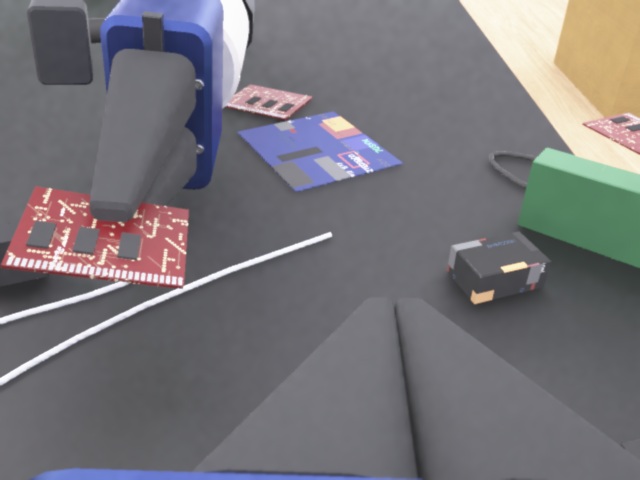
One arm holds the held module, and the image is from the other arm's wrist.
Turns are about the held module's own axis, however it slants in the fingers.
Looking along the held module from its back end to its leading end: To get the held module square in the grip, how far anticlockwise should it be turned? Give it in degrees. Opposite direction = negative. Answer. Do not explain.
-10

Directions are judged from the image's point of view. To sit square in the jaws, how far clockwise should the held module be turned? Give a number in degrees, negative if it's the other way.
-10

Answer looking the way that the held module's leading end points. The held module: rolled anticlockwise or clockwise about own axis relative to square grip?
Anticlockwise

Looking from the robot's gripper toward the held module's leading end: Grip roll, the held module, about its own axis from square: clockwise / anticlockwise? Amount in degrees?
10 degrees anticlockwise
